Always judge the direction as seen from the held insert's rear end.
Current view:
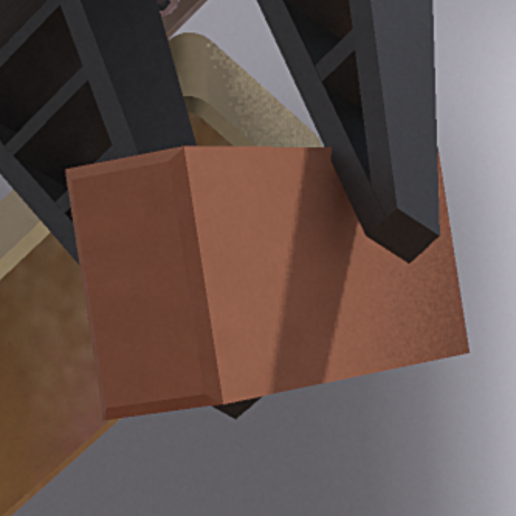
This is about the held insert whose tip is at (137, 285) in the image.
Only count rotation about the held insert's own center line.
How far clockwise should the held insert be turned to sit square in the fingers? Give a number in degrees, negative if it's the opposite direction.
31
